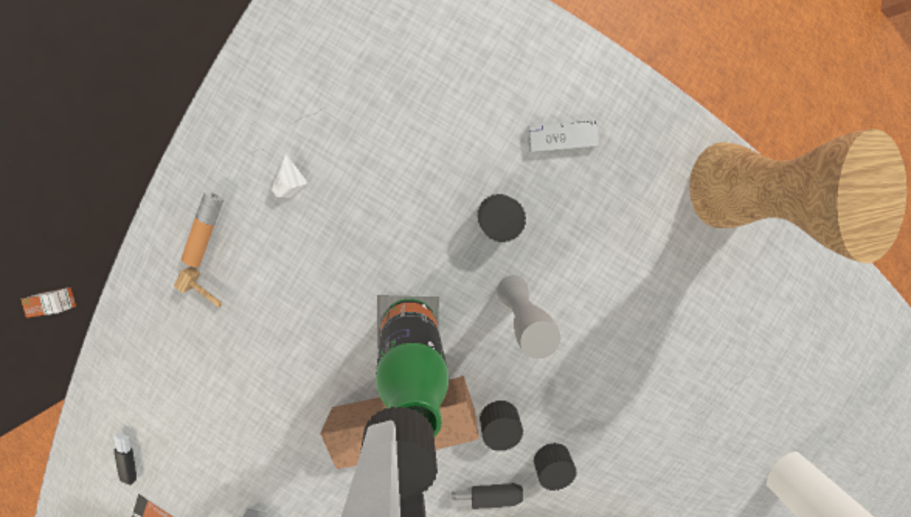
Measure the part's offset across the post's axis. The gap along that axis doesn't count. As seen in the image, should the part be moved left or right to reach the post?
Right
